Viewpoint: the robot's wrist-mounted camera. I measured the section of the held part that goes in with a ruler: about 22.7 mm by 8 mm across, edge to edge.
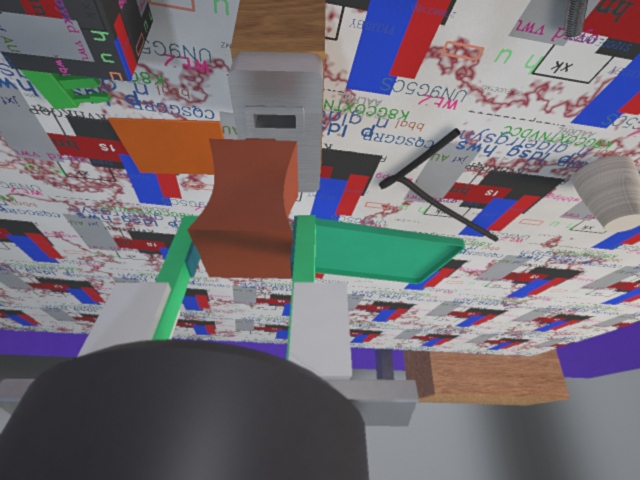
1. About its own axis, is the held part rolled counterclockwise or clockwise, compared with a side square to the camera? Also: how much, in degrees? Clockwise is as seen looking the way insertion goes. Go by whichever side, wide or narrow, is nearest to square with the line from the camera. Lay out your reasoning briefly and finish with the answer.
Across its leading end, its midline runs from (247,141) to (275,142)
Square to the camera, that would run from (247,139) to (275,144)
So it's rolled about 11° counterclockwise
Final answer: counterclockwise, 11°
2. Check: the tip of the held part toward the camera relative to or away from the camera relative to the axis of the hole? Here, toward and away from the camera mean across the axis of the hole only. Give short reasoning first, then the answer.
Leading end at (261,142), hole at (274,121)
Gap along the axis ≈ 26.6 mm
Pushed straight in, it lands at (266,112)
Its miss has a component of 6.7 px toward the camera
Scale that way ≈ 1.6 px/mm
Offset = 6.7 / 1.6 = 4.2 mm
Final answer: toward
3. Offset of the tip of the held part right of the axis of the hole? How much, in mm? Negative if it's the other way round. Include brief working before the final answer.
Leading end at (261,142), hole at (274,121)
Gap along the axis ≈ 26.6 mm
Pushed straight in, it lands at (266,112)
Its miss has a component of 9.9 px left
Scale that way ≈ 1.85 px/mm
Offset = 9.9 / 1.85 = 5.4 mm
Final answer: -5.4
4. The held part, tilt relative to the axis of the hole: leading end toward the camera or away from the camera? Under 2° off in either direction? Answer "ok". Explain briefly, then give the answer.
Leading end at (261,142)
50 mm back along its center line: (250,223)
If it were straight, that would be at (248,214)
The difference has a component of 9.1 px away from the camera
At about 1.6 px/mm, that's 9.1 / 1.6 = 5.7 mm
Its back end leans asin(5.7 / 50) = 7° that way, so its leading end points toward the camera
Final answer: toward
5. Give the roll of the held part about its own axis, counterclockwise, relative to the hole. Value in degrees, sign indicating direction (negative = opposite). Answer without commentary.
0
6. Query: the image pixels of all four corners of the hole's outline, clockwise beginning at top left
(253,114), (295,115), (296,128), (254,127)
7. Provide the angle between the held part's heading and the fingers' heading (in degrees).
14°
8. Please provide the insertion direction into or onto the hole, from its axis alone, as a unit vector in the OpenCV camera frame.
[0.00, -0.77, 0.64]
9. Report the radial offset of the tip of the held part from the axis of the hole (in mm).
6.8 mm
